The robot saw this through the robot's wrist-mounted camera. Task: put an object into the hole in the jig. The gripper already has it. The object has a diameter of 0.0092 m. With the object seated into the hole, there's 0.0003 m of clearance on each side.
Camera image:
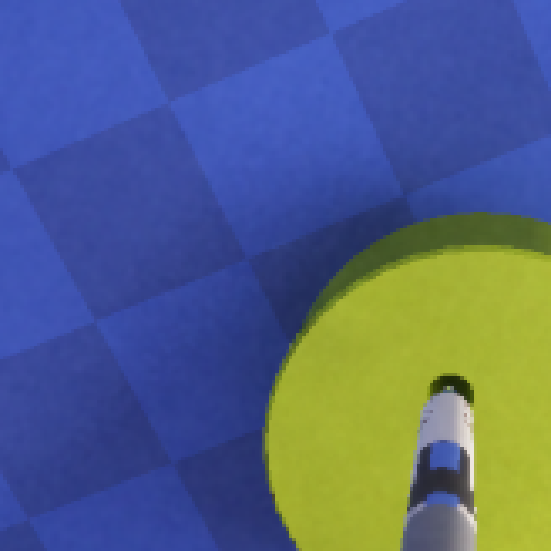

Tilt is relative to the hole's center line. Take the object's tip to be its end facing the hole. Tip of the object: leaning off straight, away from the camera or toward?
Away

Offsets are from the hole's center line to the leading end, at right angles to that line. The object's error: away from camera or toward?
Toward the camera.

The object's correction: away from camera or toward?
Away from the camera.

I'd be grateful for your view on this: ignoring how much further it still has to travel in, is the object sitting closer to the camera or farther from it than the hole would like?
closer
